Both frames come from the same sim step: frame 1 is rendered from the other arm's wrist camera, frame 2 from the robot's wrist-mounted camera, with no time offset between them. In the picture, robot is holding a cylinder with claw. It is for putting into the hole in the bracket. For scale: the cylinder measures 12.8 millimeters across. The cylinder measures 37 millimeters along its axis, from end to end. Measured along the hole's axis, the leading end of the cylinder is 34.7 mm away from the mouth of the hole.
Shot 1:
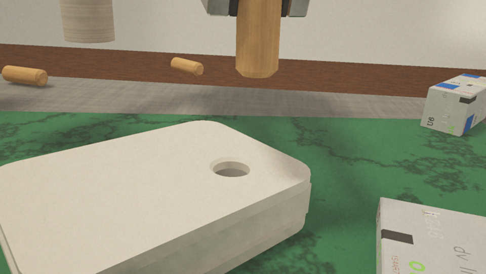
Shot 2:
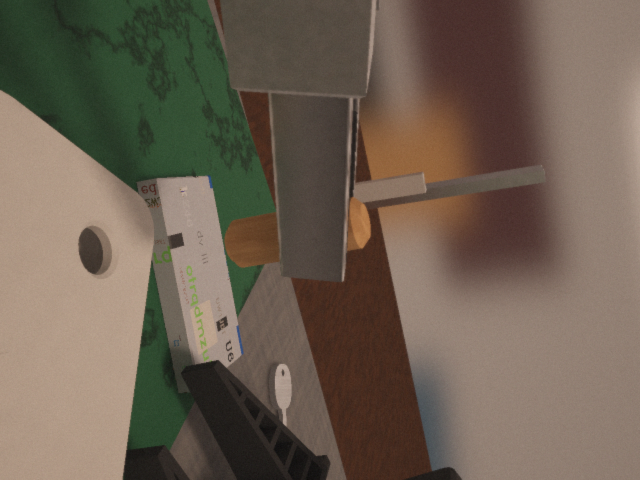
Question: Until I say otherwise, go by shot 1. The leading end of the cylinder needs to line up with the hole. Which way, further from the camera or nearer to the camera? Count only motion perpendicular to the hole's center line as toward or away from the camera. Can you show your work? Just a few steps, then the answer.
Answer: Shot 1: tip at x=256, y=75, hole at x=231, y=166
Shot 2: tip at x=232, y=244, hole at x=99, y=249
Let g be the gap along the axis, d the offset away from shot 1's camera, and s the offset to the right in shot 1
s ≈ 6.8 mm
In shot 1 it looks 27.7 mm out along the axis: 0.89 g + 0.45 d - 0.01 s = 27.7
In shot 2 it looks 4.1 mm across the axis (down is positive): -0.94 d - 0.35 s = 4.1
Solving: g = 34.7 mm, d = -6.9 mm
So: Further

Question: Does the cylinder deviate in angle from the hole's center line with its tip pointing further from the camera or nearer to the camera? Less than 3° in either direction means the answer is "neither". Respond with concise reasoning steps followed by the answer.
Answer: Tip at x=256, y=75
10 mm back along its center line: x=257, y=41
If it were straight, that would be at x=258, y=41
The difference has a component of 0.2 px further from the camera
At about 0.49 px/mm, that's 0.2 / 0.49 = 0.4 mm
Its rear end leans asin(0.4 / 10) = 2° that way, so its tip points nearer to the camera
So: neither
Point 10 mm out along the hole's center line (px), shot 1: x=232, y=140
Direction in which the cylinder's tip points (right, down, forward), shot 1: [-0.02, 0.94, 0.35]
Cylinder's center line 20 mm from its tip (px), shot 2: x=302, y=232
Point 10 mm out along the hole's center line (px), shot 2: x=131, y=244
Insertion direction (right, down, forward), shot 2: [-0.95, 0.13, 0.29]
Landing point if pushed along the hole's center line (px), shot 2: x=122, y=260
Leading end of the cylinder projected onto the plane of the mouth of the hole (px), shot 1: x=250, y=176

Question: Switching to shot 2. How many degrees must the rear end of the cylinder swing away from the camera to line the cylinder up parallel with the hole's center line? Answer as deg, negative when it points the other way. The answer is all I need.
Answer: 2

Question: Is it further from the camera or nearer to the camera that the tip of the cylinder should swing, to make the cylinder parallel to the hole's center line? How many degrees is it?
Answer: 2° nearer
